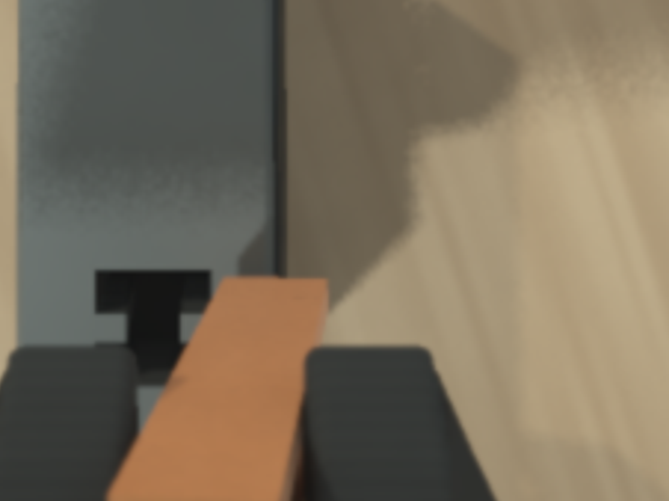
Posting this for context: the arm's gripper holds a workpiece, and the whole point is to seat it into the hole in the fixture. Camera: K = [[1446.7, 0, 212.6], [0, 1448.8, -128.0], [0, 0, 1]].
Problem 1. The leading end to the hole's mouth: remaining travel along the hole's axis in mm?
Hard to tell from nearly end-on: roughly 0 to 8 mm. A side view would help.

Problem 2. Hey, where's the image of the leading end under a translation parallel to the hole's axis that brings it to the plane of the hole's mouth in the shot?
(275, 323)

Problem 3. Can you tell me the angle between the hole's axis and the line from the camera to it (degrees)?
15°

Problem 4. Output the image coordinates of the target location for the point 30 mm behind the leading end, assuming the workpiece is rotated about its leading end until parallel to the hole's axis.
(293, 464)

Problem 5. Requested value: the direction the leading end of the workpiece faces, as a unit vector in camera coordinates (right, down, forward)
[0.13, 0.05, 0.99]

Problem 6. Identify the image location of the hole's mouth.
(153, 328)

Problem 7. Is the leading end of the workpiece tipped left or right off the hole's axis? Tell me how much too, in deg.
Right, 7°

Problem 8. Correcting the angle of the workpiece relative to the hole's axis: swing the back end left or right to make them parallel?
Right

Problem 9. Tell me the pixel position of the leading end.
(276, 330)
